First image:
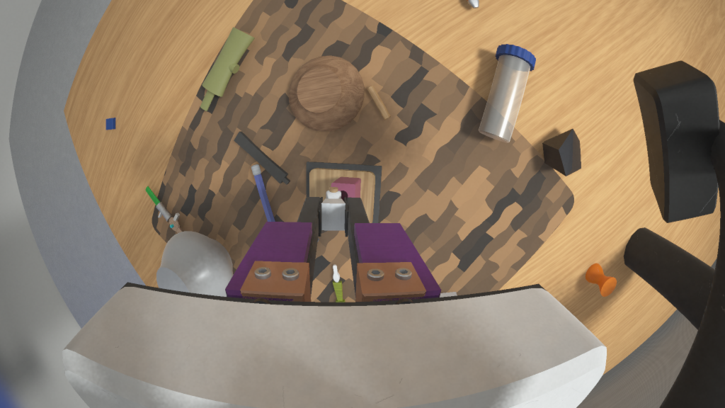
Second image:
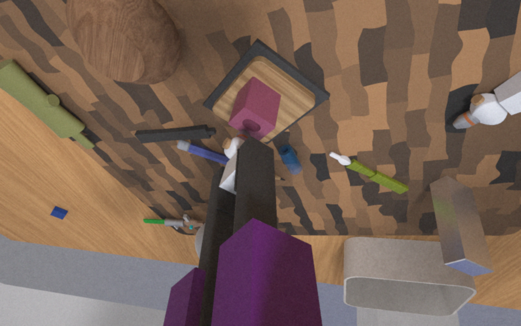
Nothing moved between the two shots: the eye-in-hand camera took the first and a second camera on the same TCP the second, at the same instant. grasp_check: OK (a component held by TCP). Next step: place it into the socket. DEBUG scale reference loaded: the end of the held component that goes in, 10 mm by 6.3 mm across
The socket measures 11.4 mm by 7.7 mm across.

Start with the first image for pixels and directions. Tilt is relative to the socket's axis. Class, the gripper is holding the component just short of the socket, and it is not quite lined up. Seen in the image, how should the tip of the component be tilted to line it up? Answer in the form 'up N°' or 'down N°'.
down 1.7°

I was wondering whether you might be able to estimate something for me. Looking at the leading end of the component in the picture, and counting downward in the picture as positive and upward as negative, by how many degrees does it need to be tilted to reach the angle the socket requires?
+1.7°

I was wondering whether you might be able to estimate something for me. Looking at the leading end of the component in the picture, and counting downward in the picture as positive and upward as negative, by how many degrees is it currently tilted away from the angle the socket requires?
-1.7°

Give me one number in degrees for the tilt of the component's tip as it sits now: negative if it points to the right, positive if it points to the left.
+14.2°

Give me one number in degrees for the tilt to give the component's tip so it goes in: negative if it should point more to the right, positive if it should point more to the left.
-14.2°

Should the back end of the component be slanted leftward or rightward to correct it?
It should be slanted leftward.

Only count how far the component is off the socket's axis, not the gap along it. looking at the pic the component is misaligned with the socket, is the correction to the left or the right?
to the right
